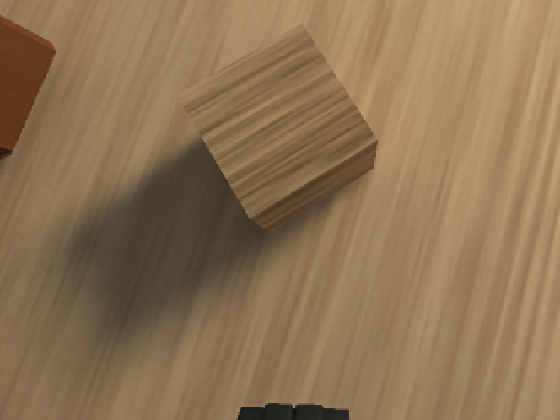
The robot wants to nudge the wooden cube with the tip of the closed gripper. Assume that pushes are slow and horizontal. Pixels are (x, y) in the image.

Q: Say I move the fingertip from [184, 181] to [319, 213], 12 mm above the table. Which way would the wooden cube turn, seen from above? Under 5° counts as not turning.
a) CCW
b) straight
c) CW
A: a

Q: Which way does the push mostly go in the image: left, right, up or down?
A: right
